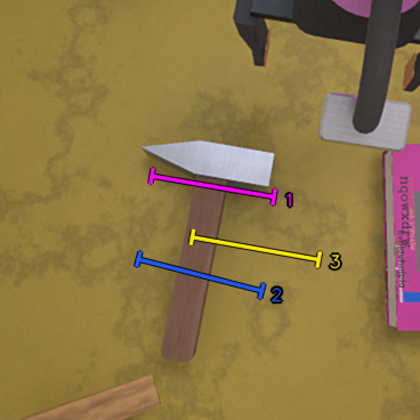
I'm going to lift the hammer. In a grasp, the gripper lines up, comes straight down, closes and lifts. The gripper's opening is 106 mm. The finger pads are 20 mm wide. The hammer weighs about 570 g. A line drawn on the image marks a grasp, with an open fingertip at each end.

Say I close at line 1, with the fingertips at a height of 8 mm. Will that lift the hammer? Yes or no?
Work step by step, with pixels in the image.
Open fingertips: [151, 176] and [273, 197]
Way in: clear.
The fingers overlap it by 20 mm from their tips.
Width at the pads: 78 mm
Once gripped, the pads press on it about 5° from head-on.
Weight: about 570 g
Center of mass: [217, 172], 8 mm horizontally from the middle of where it's gripped
The pads can hold that.
Answer: Yes
